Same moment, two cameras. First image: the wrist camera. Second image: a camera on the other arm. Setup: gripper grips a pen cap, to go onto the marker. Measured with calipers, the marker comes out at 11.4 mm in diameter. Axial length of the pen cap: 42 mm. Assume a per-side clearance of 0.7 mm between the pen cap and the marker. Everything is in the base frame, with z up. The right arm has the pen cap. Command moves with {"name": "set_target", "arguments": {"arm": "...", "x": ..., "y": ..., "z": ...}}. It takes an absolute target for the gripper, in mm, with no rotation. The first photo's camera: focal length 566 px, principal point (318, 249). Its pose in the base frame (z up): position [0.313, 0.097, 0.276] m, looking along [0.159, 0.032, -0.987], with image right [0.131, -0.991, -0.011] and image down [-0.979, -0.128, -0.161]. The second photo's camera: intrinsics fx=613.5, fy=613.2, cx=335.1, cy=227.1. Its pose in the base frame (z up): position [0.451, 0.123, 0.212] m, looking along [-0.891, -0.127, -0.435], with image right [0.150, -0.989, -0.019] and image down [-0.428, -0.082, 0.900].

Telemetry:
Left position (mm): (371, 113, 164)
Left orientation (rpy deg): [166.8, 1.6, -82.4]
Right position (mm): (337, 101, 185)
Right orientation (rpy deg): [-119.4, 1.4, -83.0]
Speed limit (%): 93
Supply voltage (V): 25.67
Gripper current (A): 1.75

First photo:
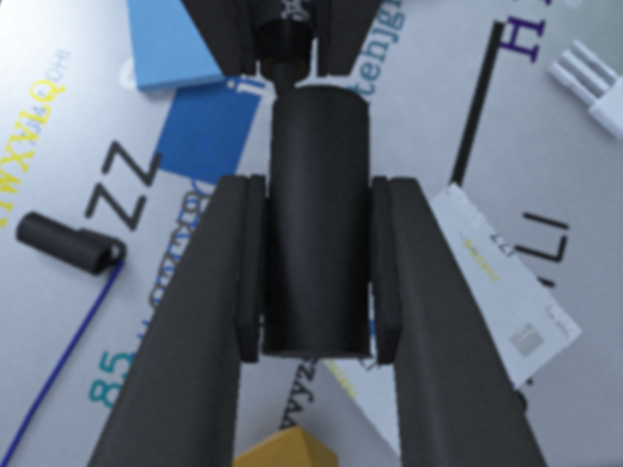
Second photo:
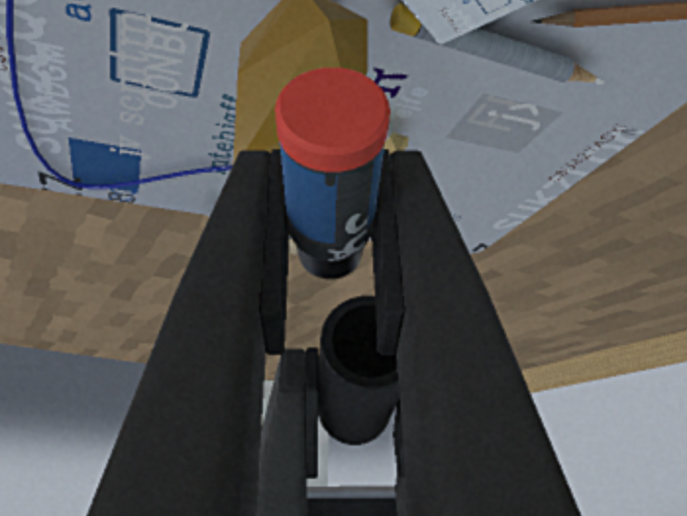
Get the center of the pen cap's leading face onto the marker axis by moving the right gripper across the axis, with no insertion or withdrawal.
{"name": "set_target", "arguments": {"arm": "right", "x": 335, "y": 108, "z": 175}}
